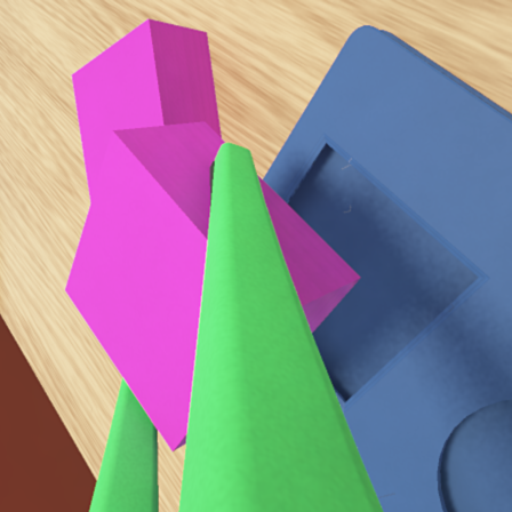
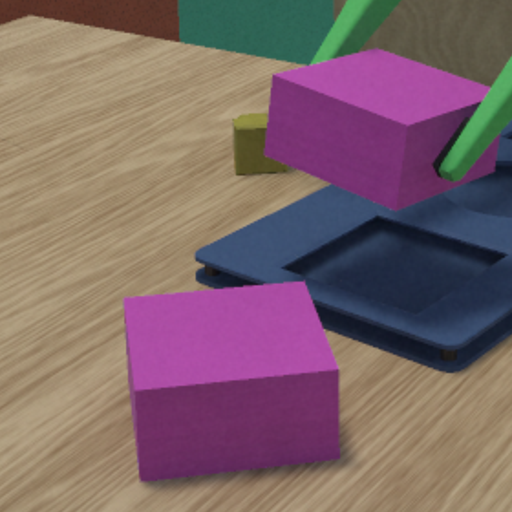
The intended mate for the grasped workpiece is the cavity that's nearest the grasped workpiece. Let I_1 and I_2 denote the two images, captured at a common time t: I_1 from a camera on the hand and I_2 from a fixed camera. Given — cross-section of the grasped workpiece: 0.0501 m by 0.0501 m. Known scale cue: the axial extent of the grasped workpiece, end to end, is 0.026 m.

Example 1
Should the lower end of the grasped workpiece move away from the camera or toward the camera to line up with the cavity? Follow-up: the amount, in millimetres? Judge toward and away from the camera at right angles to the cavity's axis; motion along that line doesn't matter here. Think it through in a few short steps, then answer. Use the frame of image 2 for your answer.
Image 2: leading end at x=380, y=163, cavity at x=395, y=258
Image 1: leading end at x=227, y=270, cavity at x=333, y=276
Let g be the gap along the axis, d the offset away from image 2's camera, and s the offset to the right in image 2
s ≈ -5.0 mm
In image 2 it looks 28.5 mm out along the axis: 0.9 g + 0.43 d = 28.5
In image 1 it looks 23.6 mm out along the axis: 0.56 g - 0.77 d + 0.31 s = 23.6
Solving: g = 35.1 mm, d = -7.1 mm
Answer: away, 7.1 mm
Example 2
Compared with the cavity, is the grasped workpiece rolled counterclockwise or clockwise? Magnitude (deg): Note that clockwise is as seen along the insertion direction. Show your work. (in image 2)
Across its leading end, its midline runs from x=317, y=138 to x=447, y=190
Matched to the cavity, that would run from x=316, y=139 to x=448, y=190
So it's rolled about 2° clockwise
Answer: clockwise, 2°
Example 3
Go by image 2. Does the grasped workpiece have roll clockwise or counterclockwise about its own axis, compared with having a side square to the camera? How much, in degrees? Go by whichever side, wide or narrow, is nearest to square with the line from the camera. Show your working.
Across its leading end, its midline runs from x=317, y=138 to x=447, y=190
Square to the camera, that would run from x=298, y=152 to x=462, y=174
So it's rolled about 35° clockwise
Answer: clockwise, 35°
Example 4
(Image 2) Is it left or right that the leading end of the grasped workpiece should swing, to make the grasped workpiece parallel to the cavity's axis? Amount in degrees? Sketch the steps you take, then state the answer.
Leading end at x=380, y=163
20 mm back along its center line: x=388, y=101
If it were straight, that would be at x=380, y=101
The difference has a component of 8.0 px right
At about 3.35 px/mm, that's 8.0 / 3.35 = 2.4 mm
Its rear end leans asin(2.4 / 20) = 7° that way, so its leading end points left
Answer: right, 7°
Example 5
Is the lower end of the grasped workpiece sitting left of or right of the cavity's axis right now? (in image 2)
left
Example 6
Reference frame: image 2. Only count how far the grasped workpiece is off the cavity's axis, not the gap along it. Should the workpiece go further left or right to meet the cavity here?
right
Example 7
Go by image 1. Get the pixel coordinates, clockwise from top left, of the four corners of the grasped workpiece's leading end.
x=204, y=121, x=360, y=277, x=248, y=405, x=141, y=266
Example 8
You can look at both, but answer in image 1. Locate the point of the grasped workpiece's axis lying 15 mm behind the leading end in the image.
x=181, y=287
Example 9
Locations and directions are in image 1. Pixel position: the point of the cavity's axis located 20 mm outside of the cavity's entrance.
x=289, y=287
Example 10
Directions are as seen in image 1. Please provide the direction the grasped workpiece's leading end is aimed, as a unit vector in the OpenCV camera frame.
[0.75, -0.25, 0.62]
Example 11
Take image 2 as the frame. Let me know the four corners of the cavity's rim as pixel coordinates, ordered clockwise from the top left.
x=280, y=265, x=377, y=212, x=508, y=251, x=416, y=311
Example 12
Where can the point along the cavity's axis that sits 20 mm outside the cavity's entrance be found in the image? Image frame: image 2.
x=396, y=200
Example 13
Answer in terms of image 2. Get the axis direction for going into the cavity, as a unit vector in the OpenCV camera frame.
[0.00, 0.95, 0.32]
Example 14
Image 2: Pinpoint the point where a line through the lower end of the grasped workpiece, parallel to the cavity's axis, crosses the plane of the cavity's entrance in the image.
x=379, y=268
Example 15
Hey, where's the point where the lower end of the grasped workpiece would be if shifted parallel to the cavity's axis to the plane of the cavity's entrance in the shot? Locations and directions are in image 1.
x=312, y=254
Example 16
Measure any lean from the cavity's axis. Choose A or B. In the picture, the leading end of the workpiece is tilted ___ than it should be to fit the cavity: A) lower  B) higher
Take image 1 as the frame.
B
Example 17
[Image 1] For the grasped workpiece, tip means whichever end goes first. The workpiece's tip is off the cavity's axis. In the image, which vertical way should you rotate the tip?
Down
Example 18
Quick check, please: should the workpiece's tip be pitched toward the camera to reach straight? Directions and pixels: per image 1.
No
